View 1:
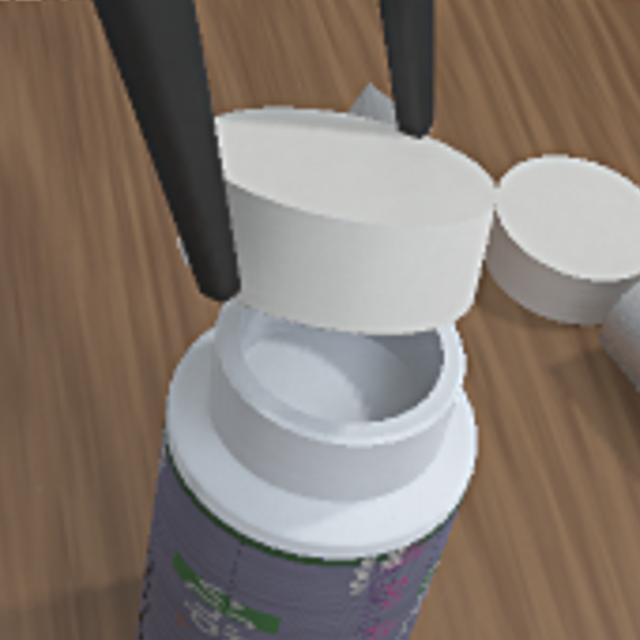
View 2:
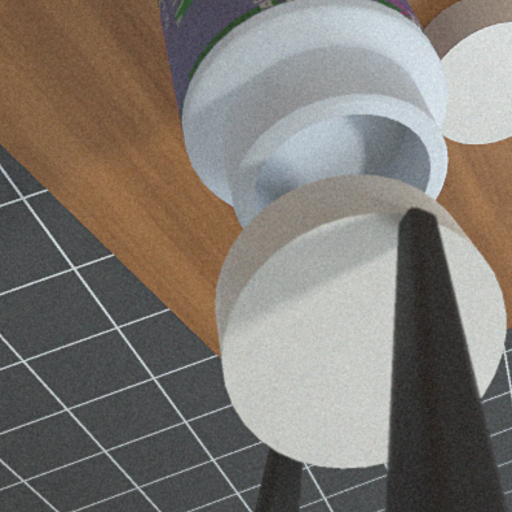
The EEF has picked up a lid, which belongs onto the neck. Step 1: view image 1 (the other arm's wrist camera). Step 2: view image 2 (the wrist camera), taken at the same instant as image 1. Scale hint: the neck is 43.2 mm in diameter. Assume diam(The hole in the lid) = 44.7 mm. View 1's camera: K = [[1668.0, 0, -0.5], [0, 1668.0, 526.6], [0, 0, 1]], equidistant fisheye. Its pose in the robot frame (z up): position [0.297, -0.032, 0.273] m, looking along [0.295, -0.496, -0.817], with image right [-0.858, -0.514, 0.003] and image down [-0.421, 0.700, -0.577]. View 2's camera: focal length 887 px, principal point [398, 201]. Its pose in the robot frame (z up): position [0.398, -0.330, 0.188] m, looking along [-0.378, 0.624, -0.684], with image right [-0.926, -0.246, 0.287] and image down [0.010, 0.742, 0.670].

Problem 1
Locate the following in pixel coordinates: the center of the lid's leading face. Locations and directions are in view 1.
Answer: [327, 265]
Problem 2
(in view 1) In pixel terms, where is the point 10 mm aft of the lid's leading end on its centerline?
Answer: [338, 207]
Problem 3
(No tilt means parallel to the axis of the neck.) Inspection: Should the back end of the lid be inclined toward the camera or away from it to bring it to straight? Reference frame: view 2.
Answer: The back end should be inclined 21° away from the camera.
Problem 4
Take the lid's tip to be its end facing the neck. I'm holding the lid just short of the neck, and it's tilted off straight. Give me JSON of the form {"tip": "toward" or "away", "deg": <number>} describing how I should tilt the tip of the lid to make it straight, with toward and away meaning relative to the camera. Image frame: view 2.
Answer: {"tip": "toward", "deg": 21}
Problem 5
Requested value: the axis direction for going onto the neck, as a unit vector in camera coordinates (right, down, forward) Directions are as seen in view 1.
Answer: [0.00, 0.58, 0.82]
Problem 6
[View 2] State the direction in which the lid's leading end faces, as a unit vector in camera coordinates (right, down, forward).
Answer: [-0.25, -0.37, 0.89]
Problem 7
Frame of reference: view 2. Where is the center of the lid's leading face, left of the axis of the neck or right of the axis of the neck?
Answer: left
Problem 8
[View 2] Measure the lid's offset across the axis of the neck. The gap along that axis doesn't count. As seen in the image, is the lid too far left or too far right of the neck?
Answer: Too far left
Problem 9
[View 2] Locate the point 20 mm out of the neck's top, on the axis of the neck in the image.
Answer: [371, 260]
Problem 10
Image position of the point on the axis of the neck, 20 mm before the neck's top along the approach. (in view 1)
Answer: [361, 259]
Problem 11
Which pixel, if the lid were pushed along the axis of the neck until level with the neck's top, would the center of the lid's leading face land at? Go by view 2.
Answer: [320, 212]
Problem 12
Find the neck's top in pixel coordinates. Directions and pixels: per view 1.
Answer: [342, 342]
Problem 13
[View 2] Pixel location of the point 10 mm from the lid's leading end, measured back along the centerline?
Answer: [359, 324]
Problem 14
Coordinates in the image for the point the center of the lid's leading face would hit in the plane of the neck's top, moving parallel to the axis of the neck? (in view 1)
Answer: [307, 358]
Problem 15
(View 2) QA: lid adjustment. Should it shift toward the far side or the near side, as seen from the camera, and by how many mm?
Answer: Near side, 4.4 mm
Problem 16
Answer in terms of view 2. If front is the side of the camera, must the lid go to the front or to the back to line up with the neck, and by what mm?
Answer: To the front, 4.4 mm.
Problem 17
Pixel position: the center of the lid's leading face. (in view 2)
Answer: [348, 297]
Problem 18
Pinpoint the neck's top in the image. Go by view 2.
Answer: [344, 187]
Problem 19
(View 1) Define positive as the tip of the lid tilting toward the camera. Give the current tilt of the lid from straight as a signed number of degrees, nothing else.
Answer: 21
